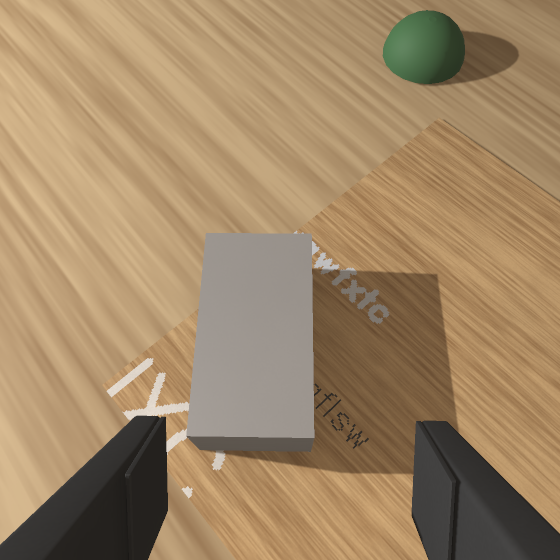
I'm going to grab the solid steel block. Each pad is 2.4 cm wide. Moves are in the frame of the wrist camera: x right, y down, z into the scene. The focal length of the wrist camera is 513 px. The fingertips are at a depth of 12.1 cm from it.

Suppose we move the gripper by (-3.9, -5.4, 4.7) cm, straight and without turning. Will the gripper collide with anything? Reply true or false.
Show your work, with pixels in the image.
Path of the gripper's tip: (289, 466) to (168, 249)
Height above the table: 8.2 cm to 6.5 cm
Nothing is in the way.
Answer: false

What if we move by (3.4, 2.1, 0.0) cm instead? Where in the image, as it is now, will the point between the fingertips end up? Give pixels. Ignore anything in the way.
(434, 556)

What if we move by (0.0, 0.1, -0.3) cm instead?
(289, 477)

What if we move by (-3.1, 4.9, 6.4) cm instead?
(199, 537)

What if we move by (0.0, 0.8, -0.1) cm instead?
(289, 503)

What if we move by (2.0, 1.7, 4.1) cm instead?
(351, 473)
